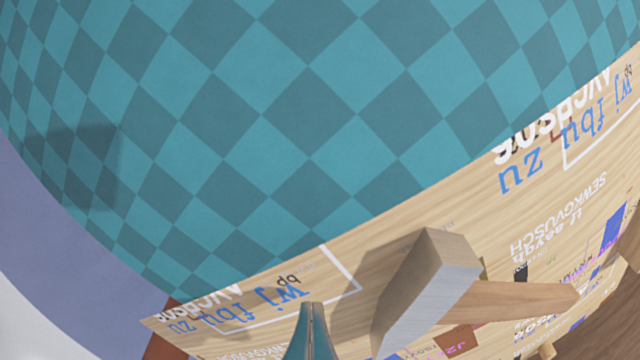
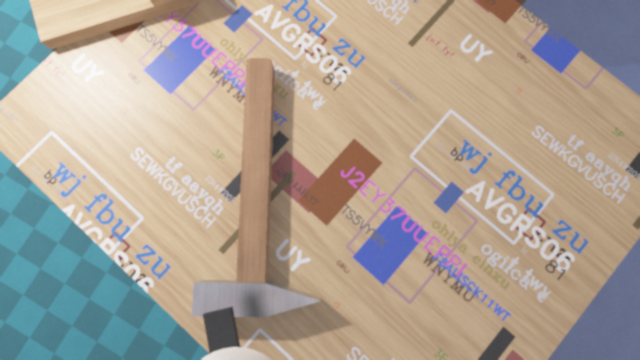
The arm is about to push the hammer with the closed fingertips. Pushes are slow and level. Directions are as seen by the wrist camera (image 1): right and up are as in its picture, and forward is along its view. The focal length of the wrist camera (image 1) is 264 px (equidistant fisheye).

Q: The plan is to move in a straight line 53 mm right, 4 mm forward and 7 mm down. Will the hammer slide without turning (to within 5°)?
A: Yes

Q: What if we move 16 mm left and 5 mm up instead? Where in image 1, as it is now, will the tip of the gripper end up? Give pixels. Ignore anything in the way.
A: (277, 293)

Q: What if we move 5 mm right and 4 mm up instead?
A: (323, 298)
